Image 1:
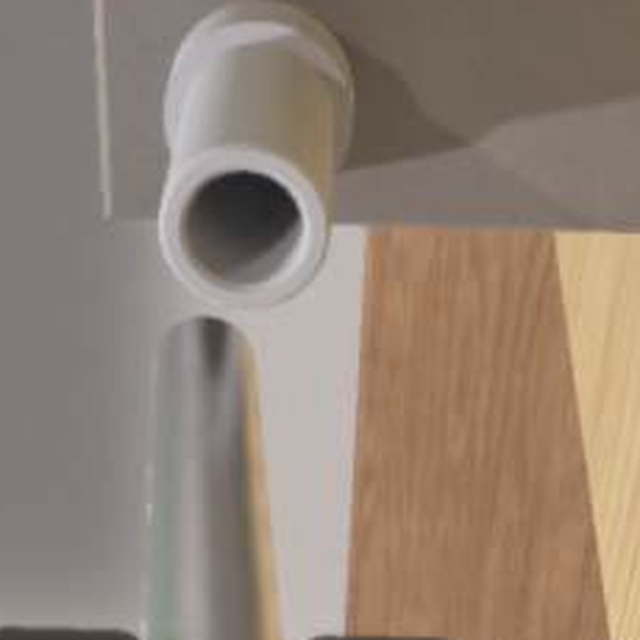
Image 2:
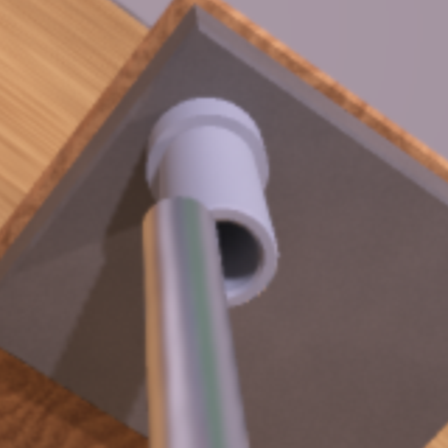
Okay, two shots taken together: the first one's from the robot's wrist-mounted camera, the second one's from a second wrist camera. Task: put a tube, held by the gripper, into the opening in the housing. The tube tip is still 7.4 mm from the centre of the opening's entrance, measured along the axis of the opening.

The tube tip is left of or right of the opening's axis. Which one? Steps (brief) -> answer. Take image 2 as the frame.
Tip at (178, 228), opening at (220, 259)
Gap along the axis ≈ 7.4 mm
Pushed straight in, it lands at (177, 202)
Its miss has a component of 36.9 px left
Scale that way ≈ 7.71 px/mm
Offset = 36.9 / 7.71 = 4.8 mm
So: Left
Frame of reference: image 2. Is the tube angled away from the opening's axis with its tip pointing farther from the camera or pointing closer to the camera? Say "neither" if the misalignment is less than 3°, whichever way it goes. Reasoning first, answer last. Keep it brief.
If it were straight, the tube would be seen about 26° from end-on
It's seen about 33° from end-on
Its rear end leans 33 - 26 = 7° farther from the camera, so its tip points closer to the camera
So: Closer
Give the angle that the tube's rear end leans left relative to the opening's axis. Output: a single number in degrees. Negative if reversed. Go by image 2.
0
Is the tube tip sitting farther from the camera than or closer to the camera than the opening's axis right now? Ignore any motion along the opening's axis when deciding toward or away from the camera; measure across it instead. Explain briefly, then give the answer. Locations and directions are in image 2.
Image 2: tip at (178, 228), opening at (220, 259)
Image 1: tip at (204, 365), opening at (244, 231)
Let g be the gap along the axis, d the offset away from image 2's camera, and s the offset to the right in image 2
s ≈ -4.8 mm
In image 2 it looks -4.3 mm out along the axis: 0.47 g + 0.88 d + 0.03 s = -4.3
In image 1 it looks 11.7 mm out along the axis: 0.38 g - 0.7 d - 0.61 s = 11.7
Solving: g = 7.3 mm, d = -8.6 mm
So: Closer
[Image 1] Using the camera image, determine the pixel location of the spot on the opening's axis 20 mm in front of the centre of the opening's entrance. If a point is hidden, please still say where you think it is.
(232, 329)
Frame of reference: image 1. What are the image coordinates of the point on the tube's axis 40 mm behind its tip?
(210, 582)
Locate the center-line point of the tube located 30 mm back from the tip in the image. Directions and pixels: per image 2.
(194, 401)
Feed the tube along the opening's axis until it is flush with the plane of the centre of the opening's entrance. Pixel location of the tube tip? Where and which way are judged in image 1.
(209, 328)
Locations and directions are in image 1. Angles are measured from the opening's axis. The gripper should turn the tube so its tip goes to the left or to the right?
So the tip goes to the right.
